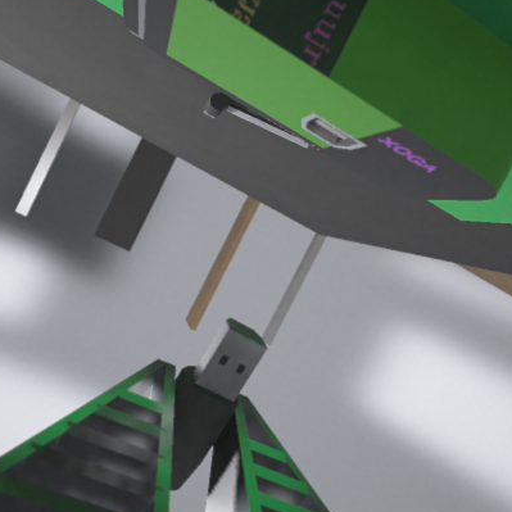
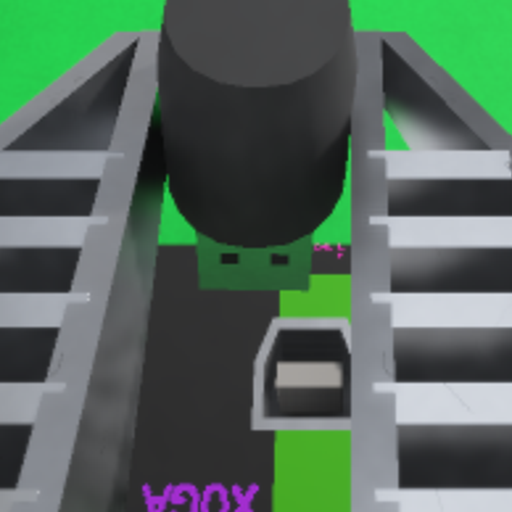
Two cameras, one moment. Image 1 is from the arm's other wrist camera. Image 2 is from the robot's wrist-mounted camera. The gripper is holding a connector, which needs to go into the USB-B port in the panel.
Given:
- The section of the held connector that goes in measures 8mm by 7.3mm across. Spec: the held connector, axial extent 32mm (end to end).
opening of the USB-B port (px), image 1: (329, 133)
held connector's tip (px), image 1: (245, 330)
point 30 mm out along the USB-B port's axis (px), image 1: (250, 286)
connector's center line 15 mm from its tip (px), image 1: (203, 397)
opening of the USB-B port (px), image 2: (309, 372)
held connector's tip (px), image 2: (256, 242)
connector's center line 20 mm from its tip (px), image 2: (257, 110)
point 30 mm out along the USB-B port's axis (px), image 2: (299, 279)
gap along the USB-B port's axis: 37.6 mm
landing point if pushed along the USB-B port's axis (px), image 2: (278, 367)
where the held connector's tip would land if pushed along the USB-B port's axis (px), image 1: (341, 142)
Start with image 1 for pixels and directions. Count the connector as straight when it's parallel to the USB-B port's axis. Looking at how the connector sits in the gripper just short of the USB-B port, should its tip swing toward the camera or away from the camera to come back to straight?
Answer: Its tip should swing 5° away from the camera.
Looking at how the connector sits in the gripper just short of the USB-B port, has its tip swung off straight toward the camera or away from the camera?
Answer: Its tip has swung 5° toward the camera.
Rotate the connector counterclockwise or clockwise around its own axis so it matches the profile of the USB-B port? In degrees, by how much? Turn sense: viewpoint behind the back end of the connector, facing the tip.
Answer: 0 degrees
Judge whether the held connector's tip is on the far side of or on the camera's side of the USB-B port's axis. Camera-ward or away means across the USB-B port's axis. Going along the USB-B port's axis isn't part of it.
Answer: far side
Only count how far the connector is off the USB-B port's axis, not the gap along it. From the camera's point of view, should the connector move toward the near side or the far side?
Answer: Toward the near side.
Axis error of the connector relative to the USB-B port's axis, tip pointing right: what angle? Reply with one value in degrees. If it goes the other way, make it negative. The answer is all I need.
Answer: 5
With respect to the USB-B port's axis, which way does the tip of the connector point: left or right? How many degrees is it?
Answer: 5 degrees right
